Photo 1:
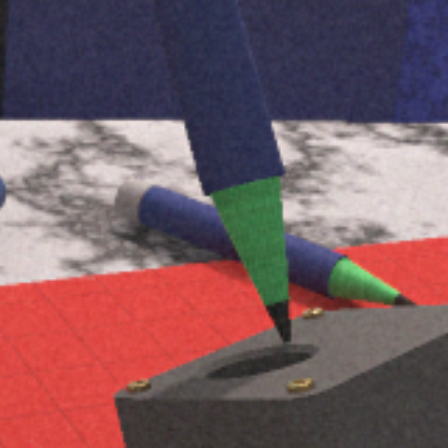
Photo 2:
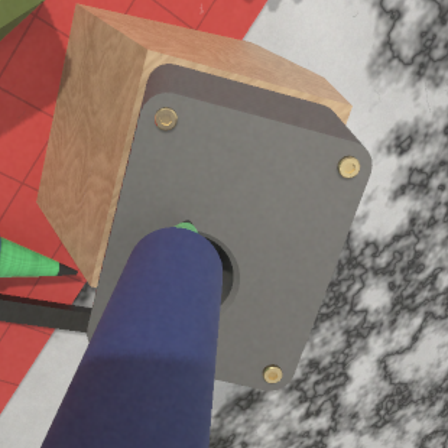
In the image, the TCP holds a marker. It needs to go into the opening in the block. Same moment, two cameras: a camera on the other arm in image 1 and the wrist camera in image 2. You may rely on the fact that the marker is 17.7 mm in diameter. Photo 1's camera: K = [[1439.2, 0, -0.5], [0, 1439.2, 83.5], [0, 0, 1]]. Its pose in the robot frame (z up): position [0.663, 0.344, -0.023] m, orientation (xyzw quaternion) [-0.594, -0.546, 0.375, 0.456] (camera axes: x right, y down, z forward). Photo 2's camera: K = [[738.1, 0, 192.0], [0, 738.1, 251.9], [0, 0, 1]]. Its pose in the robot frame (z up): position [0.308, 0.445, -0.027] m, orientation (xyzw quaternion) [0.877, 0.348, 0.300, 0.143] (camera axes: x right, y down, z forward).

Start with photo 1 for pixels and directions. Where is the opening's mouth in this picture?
[256, 361]
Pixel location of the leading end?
[287, 341]
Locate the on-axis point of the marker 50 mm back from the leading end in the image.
[222, 107]
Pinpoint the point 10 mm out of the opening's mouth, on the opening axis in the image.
[244, 311]
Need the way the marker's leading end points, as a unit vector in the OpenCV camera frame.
[0.24, 0.96, -0.15]
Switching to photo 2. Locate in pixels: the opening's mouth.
[186, 279]
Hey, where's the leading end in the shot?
[187, 223]
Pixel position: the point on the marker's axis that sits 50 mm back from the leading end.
[165, 309]
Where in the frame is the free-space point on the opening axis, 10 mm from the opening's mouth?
[187, 299]
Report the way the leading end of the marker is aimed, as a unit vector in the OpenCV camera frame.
[0.07, -0.31, 0.95]
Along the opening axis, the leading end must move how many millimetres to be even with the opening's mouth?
0.3 mm
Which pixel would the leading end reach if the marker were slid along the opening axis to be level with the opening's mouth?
[187, 223]
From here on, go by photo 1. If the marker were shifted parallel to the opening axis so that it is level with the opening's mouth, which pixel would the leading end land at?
[287, 342]
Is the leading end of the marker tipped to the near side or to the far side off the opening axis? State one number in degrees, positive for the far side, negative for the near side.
-7
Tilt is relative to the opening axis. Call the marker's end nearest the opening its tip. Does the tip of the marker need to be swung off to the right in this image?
No.
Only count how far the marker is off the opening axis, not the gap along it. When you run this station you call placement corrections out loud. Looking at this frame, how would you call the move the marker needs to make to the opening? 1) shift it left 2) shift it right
1
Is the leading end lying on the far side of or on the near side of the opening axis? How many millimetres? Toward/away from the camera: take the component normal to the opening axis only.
Far side, 12.4 mm
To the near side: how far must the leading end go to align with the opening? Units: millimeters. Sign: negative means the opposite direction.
+12.4
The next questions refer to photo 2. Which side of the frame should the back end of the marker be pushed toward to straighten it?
Right
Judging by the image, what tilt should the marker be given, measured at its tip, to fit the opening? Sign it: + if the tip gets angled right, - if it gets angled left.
-5°
